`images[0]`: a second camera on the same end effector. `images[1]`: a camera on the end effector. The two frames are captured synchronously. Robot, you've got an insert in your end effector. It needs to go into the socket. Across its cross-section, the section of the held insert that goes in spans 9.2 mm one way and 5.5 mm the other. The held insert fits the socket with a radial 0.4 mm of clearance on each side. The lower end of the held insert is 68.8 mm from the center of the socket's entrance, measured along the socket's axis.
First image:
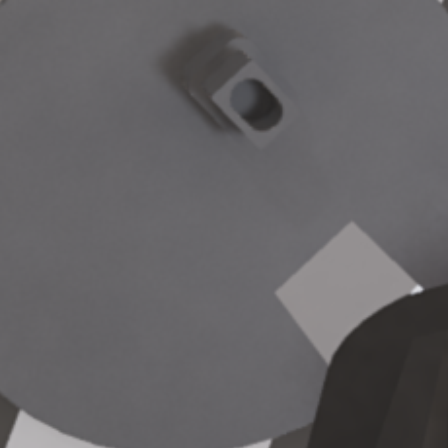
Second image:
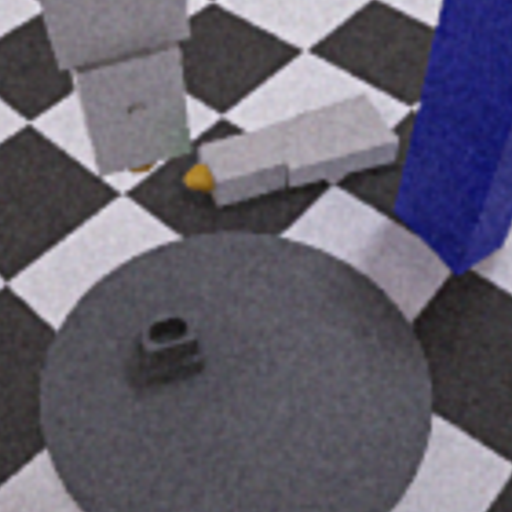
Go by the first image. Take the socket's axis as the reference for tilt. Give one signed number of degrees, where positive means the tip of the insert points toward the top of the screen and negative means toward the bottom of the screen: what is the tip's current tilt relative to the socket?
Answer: -3

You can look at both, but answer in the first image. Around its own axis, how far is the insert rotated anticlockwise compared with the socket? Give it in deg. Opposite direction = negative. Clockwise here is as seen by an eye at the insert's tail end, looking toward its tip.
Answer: -2

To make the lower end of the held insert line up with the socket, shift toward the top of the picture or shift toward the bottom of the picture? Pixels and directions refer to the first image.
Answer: up
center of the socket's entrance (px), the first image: [256, 105]
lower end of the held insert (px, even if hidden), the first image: [338, 283]
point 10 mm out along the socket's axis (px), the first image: [273, 122]
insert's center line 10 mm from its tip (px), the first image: [364, 312]
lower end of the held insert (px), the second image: [142, 168]
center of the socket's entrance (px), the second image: [167, 330]
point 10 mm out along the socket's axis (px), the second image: [166, 308]
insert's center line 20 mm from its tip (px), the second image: [126, 81]
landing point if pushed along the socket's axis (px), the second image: [162, 361]
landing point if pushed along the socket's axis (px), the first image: [204, 122]

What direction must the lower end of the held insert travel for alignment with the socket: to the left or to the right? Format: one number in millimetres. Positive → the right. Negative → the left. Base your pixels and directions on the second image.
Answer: 2

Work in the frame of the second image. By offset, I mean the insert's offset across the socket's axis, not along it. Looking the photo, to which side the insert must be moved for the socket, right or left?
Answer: Right

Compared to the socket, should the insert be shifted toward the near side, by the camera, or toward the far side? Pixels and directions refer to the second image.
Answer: Toward the far side, 9 mm.

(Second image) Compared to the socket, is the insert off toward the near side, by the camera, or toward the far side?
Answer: Toward the near side, 9 mm.
